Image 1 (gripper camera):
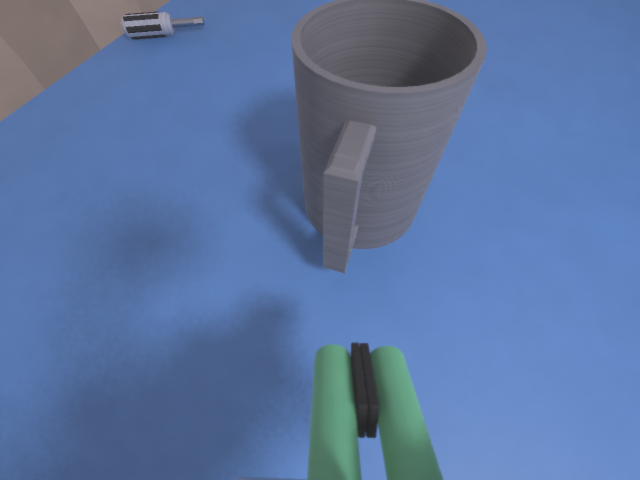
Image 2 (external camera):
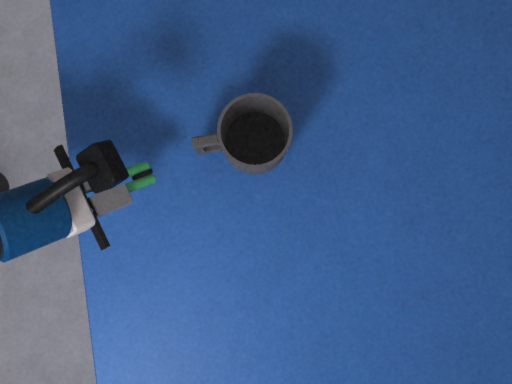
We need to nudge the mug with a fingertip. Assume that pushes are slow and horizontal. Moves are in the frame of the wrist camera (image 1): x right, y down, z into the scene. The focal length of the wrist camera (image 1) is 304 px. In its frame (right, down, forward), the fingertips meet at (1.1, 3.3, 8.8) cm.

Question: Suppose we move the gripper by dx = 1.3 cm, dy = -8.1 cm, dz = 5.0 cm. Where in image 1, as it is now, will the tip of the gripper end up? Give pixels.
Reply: (373, 134)

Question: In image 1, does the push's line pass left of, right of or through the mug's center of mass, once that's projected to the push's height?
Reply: Through it

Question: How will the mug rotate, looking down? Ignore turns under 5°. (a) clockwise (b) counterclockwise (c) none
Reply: c

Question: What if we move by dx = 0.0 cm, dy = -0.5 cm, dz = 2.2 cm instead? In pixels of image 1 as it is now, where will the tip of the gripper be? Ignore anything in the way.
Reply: (351, 317)

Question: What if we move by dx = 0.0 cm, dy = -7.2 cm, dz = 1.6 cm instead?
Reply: (351, 127)
